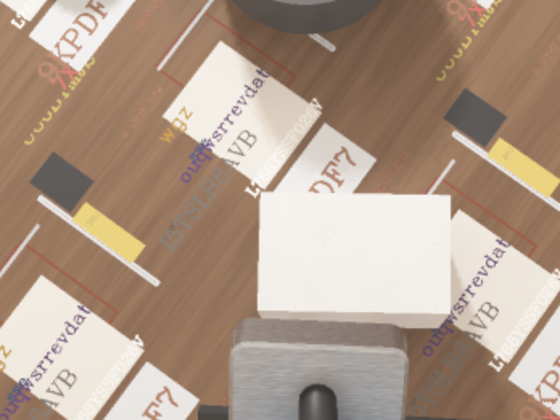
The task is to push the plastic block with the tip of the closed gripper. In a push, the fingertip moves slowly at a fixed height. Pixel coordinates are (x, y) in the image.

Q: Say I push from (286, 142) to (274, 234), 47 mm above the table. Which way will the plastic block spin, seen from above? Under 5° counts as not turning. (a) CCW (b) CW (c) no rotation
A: a
